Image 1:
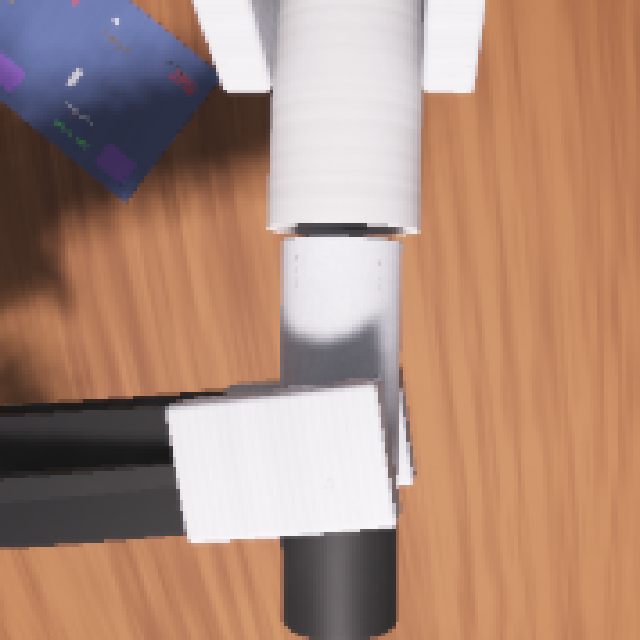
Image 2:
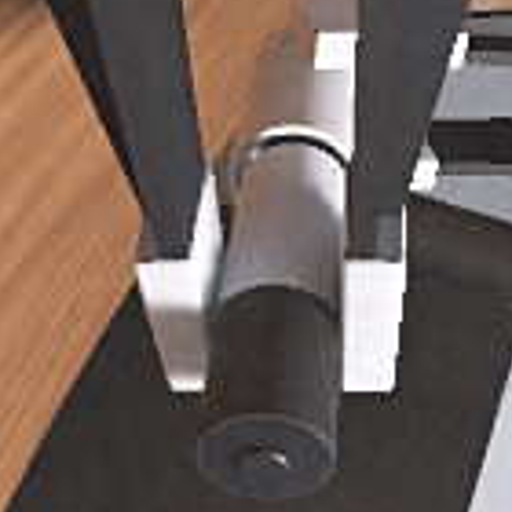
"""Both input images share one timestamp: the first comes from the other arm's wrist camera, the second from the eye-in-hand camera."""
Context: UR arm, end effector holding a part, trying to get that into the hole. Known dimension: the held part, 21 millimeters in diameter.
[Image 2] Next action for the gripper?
It's lined up and straight, so push it straight in.
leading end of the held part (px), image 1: (342, 240)
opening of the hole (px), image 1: (343, 229)
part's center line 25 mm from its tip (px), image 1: (339, 382)
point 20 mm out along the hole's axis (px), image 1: (341, 343)
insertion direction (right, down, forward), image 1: [0.02, -1.00, 0.01]
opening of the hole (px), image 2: (294, 181)
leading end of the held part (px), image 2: (294, 185)
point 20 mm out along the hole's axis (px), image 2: (286, 240)
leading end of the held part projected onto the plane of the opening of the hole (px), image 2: (294, 180)
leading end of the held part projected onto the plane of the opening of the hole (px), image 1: (342, 229)
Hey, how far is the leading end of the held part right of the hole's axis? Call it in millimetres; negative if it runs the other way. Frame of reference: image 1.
-0.1
